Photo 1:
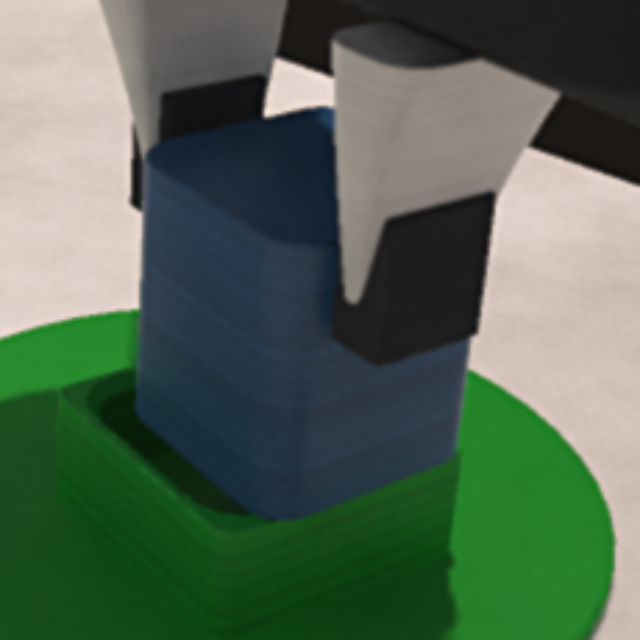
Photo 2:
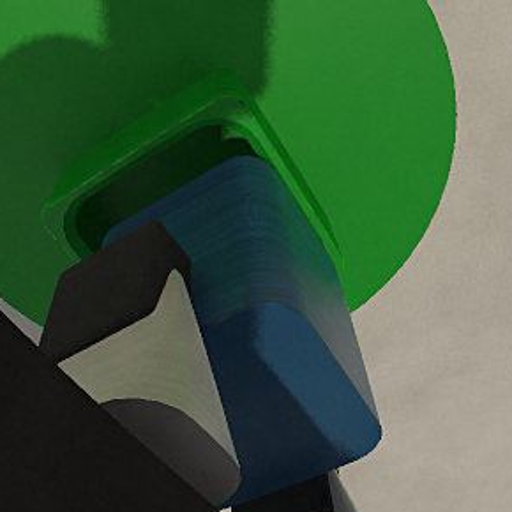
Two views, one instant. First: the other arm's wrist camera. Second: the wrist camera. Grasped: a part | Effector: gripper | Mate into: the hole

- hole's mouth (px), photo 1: (257, 417)
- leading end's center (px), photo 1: (294, 427)
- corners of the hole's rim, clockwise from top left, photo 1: (81, 393), (280, 333), (439, 442), (229, 518)
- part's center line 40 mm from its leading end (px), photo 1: (314, 187)
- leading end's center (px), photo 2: (222, 263)
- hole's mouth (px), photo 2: (196, 243)
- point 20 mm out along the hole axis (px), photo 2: (196, 305)
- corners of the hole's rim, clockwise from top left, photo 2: (58, 220), (228, 114), (327, 267), (171, 346)
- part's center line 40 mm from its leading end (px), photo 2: (230, 415)
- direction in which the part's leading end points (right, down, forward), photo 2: [0.01, -0.60, 0.80]
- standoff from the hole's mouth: 0.8 mm
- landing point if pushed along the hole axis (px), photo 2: (222, 260)
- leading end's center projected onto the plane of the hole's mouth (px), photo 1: (293, 432)
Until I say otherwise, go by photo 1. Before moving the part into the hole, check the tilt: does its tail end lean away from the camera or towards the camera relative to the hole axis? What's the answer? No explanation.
towards
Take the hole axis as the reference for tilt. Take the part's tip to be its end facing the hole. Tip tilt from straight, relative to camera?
2° away from the camera.
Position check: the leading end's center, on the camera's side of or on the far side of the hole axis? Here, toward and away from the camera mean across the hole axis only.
camera's side
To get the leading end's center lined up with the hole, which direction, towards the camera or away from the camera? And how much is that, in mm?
away, 3.4 mm
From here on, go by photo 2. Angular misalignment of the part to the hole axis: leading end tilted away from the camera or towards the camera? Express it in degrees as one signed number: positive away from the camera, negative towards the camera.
-1
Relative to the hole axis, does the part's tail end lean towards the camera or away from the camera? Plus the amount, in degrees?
away, 1°
